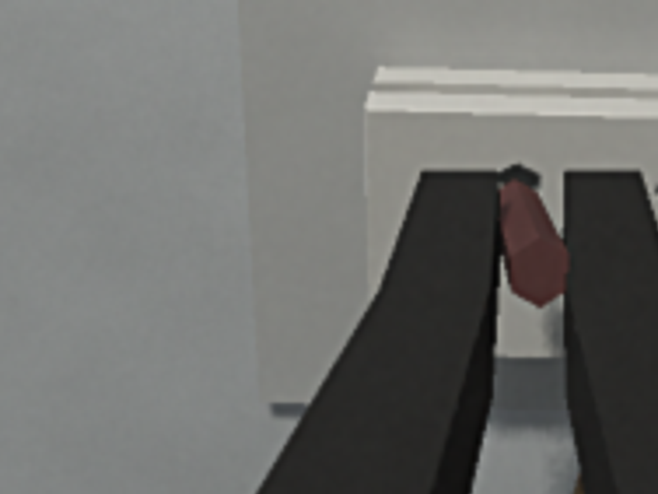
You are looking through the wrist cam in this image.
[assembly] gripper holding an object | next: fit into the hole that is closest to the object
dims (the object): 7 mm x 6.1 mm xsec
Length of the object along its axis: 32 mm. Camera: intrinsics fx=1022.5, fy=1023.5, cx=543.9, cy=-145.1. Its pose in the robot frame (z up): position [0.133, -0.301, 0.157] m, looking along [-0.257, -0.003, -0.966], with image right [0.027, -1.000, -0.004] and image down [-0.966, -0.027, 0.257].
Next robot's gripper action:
Tilt the object's back end 5° left and 22° farther from the camera, pivoting on its tip. Move the object 9.5 mm farther from the camera. Then guide it straight in.
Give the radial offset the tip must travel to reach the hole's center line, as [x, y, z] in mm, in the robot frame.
[-9.5, 0.0, 0.0]
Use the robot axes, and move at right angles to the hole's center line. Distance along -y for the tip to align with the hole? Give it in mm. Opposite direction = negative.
0.0
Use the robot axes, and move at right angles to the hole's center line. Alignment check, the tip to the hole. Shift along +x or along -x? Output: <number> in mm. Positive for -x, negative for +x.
9.5
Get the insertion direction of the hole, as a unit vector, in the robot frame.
[0.00, 0.00, -1.00]
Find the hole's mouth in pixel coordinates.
(517, 188)
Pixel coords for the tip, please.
(515, 206)
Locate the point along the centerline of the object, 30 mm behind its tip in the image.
(537, 267)
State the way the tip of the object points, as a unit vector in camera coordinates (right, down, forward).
[-0.11, 0.12, 0.99]
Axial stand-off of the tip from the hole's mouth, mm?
19.0 mm
